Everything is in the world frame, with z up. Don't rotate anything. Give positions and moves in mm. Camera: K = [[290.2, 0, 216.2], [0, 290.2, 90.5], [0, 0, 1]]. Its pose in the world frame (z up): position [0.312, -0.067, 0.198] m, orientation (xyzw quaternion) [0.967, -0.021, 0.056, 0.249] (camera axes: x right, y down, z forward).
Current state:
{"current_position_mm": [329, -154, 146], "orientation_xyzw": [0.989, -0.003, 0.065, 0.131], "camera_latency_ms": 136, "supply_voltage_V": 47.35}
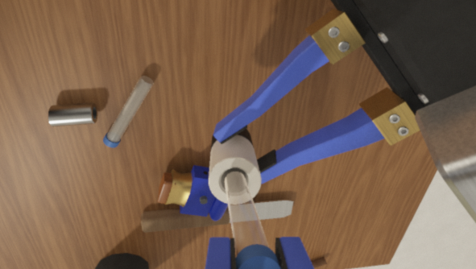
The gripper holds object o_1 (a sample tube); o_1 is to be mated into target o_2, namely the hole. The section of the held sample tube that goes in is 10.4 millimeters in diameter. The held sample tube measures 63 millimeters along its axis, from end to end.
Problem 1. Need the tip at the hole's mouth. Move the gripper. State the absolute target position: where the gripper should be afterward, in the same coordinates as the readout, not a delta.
[329, -157, 144]
